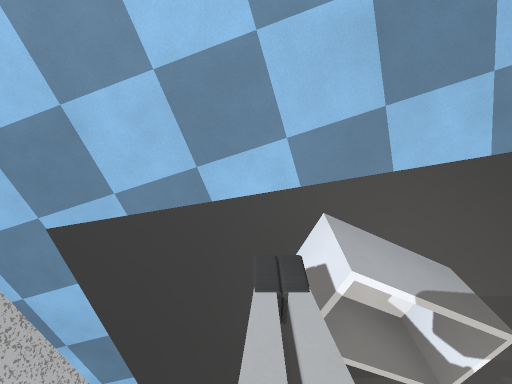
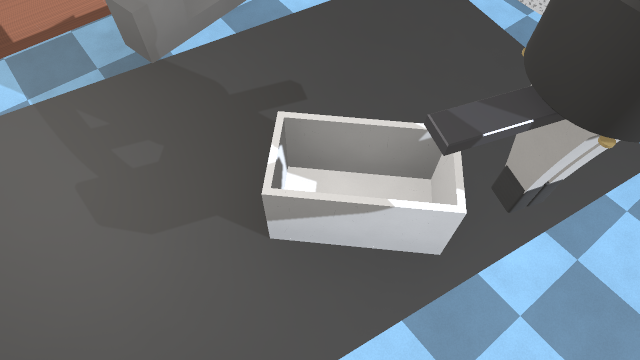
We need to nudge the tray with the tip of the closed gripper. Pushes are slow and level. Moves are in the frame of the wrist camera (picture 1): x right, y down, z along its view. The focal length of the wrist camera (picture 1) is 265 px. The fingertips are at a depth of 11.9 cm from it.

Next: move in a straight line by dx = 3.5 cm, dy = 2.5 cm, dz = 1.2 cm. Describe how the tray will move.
It slides along with almost no turn.
